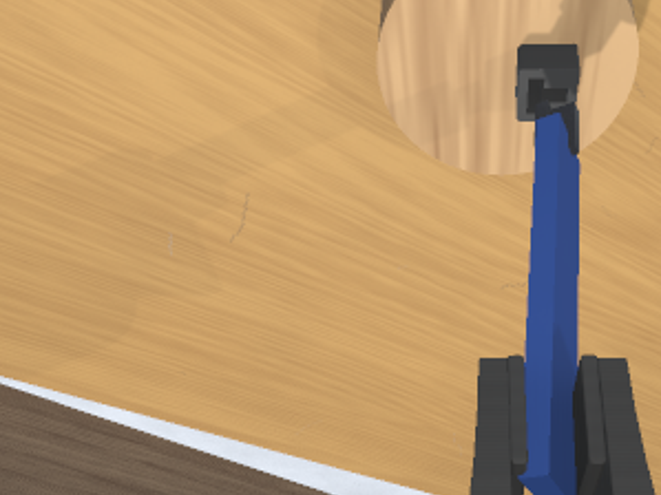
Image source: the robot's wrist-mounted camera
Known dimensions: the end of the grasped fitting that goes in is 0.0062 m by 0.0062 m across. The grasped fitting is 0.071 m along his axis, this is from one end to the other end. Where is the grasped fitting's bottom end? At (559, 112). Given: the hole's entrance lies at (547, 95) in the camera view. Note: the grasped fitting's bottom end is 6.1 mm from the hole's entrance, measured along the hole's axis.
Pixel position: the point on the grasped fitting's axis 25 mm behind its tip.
(556, 223)

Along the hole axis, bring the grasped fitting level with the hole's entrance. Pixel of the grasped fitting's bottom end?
(557, 88)

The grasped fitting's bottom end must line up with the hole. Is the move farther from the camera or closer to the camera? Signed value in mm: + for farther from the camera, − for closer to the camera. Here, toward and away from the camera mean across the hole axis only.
1.2

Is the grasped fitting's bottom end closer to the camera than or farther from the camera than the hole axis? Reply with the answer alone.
Closer

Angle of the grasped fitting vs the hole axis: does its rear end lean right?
No

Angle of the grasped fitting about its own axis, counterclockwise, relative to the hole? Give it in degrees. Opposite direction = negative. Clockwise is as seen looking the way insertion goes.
24
